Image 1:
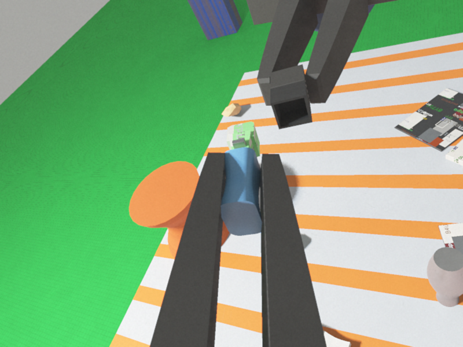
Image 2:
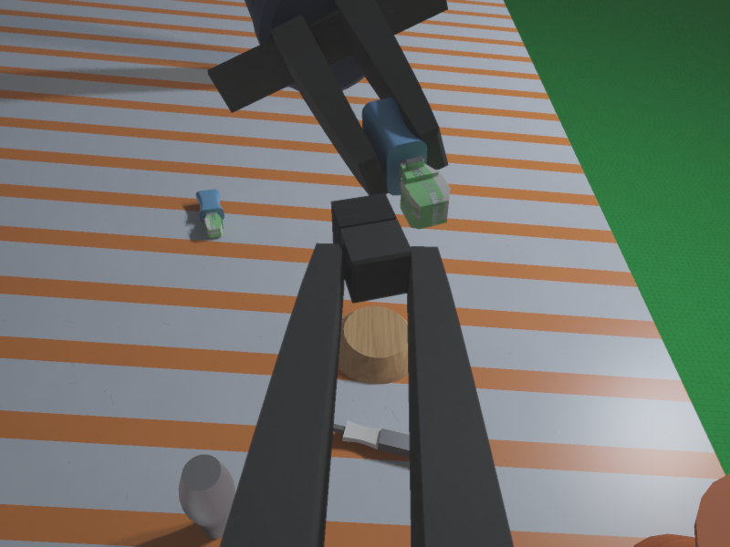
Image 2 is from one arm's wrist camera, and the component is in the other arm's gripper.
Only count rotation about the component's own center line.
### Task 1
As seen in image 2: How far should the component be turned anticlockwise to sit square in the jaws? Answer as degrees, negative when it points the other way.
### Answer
16.0

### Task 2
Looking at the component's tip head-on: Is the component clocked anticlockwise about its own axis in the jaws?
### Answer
No

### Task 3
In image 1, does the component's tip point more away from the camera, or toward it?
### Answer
Away

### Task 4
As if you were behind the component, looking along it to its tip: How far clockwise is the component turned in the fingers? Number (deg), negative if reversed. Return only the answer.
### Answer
-16.0
